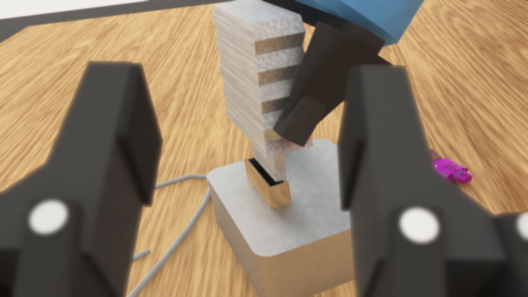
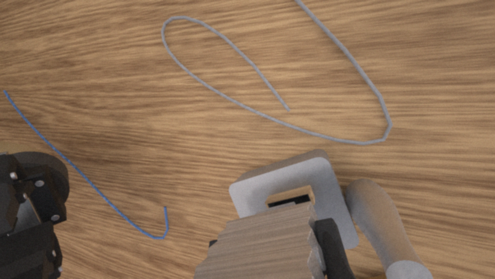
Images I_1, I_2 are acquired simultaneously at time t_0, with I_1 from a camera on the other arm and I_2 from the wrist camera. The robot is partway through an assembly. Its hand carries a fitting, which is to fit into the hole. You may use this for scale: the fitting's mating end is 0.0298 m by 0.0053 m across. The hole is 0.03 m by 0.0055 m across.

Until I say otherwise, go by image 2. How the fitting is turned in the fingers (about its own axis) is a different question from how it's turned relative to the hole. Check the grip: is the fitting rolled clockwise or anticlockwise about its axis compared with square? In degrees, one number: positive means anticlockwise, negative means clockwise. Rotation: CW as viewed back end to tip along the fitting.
0
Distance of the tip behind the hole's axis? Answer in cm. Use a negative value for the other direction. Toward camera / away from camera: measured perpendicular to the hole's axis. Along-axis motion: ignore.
0.50
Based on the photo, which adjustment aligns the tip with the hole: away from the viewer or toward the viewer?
Toward
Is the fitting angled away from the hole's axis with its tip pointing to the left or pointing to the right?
Left
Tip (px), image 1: x=269, y=168
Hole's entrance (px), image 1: x=265, y=170
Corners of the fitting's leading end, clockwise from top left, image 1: x=254, y=158, x=264, y=155, x=286, y=179, x=275, y=181
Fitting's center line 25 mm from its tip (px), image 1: x=264, y=119
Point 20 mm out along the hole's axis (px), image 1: x=260, y=134
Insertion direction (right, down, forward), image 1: [0.13, 0.88, 0.45]
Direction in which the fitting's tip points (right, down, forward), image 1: [0.10, 0.90, 0.42]
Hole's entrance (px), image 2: x=288, y=203
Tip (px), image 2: x=276, y=209
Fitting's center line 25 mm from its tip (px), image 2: x=270, y=231
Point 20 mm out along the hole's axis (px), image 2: x=284, y=218
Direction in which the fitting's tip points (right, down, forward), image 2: [0.28, -0.22, 0.94]
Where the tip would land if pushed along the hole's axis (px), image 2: x=278, y=205
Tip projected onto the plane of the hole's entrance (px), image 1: x=271, y=177
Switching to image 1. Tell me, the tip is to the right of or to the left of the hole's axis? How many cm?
0.23 cm right
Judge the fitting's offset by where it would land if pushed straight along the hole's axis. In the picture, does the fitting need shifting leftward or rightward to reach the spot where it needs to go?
It needs shifting leftward.
